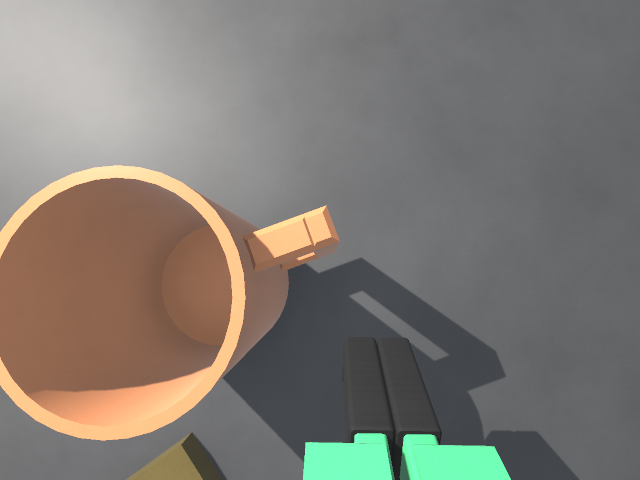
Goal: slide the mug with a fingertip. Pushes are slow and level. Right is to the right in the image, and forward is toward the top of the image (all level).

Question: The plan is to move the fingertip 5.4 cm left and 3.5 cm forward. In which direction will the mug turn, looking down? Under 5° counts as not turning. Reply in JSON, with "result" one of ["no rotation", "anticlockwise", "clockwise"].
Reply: {"result": "anticlockwise"}

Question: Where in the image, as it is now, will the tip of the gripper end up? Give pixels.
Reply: (218, 254)

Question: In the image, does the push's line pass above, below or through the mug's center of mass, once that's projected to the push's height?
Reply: Above it
